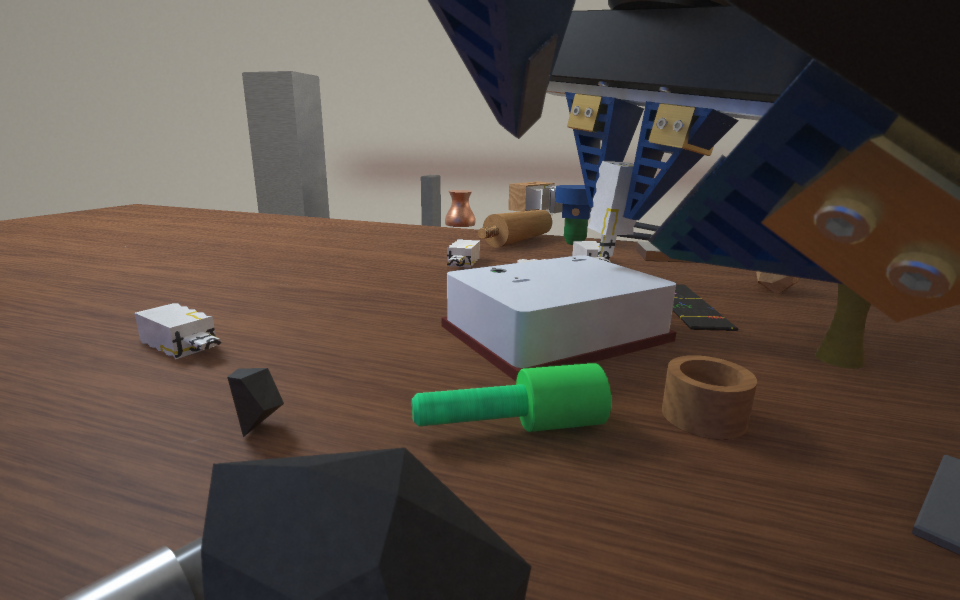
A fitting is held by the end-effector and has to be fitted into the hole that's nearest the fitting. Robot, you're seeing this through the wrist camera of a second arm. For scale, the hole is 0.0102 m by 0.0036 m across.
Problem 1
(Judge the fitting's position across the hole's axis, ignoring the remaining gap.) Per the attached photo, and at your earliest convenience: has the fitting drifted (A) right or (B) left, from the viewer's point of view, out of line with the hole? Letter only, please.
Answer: A
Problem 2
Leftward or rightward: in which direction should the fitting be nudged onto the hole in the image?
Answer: Leftward
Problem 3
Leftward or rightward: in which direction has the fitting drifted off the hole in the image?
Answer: Rightward
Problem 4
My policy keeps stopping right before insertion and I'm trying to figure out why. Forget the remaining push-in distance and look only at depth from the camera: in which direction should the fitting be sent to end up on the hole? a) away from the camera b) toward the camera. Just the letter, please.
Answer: a
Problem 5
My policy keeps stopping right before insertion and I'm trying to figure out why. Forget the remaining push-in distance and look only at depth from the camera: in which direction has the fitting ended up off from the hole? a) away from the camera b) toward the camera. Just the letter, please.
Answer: b
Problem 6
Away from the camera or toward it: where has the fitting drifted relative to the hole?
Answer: Toward it
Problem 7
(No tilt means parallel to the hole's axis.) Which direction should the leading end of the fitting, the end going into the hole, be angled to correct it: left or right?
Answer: right
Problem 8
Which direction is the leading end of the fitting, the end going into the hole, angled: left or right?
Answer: left
